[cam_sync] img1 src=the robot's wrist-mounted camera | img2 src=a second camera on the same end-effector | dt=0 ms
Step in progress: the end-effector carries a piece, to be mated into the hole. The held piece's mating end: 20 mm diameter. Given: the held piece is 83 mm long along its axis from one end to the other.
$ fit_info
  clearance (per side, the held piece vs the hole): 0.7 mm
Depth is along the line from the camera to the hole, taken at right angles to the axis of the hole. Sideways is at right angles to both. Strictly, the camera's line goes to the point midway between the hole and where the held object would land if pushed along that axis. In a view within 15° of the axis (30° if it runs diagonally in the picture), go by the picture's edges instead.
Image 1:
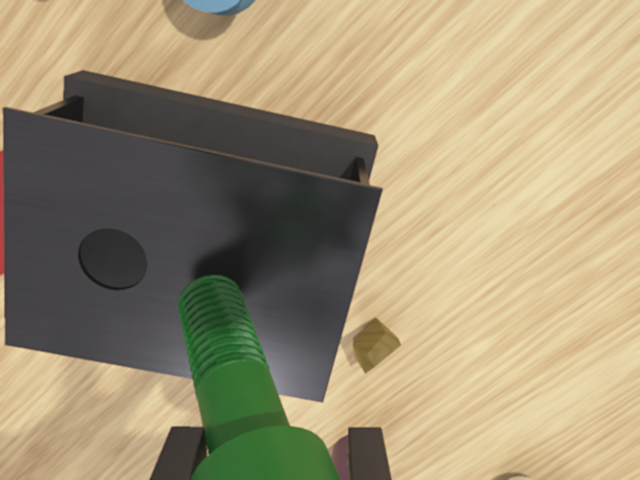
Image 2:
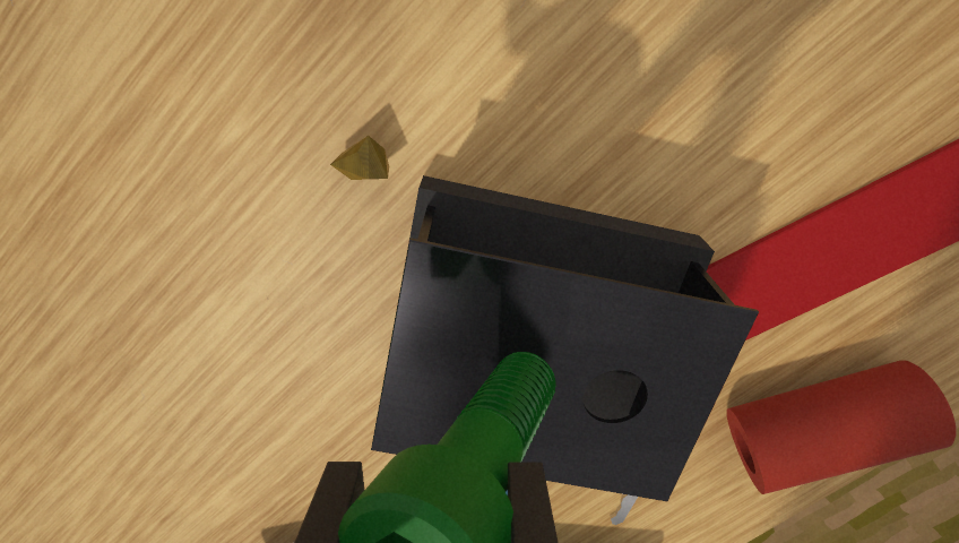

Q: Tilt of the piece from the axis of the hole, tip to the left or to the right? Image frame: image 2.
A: right

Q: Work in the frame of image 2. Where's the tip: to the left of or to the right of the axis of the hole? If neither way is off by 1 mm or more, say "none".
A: left

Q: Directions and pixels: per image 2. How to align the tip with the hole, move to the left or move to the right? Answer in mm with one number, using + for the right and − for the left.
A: 26.4

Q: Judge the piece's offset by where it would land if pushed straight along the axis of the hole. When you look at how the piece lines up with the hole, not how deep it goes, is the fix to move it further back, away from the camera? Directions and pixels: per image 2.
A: Yes

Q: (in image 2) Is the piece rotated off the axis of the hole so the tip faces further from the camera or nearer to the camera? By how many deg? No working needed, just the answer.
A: further, 13°

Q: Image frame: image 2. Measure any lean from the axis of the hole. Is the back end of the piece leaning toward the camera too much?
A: Yes
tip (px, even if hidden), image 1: (209, 299)
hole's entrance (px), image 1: (112, 260)
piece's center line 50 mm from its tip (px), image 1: (245, 425)
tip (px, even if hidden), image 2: (525, 379)
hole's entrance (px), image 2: (615, 397)
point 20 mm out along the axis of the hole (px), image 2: (629, 438)
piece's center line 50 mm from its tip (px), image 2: (469, 470)
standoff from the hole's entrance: 5.5 mm
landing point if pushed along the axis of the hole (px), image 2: (524, 369)
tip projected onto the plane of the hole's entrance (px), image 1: (212, 291)
